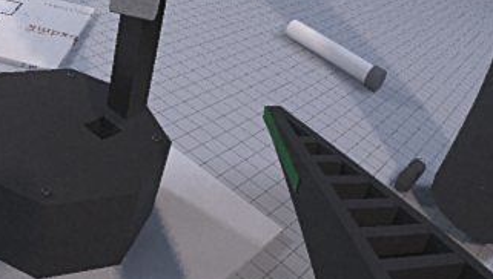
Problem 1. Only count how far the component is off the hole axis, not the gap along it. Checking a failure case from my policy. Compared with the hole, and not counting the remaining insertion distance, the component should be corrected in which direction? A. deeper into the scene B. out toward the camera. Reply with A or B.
A
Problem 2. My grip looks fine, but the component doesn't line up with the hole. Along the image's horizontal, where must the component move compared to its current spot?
To the left of it.
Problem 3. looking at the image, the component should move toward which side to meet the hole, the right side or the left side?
the left side
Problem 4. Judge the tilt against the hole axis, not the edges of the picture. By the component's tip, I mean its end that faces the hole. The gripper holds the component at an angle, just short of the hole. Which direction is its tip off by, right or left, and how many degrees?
Right, 2 degrees
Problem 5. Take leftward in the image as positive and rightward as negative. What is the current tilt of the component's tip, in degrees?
-2°
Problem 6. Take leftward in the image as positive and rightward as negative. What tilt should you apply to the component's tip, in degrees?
2°
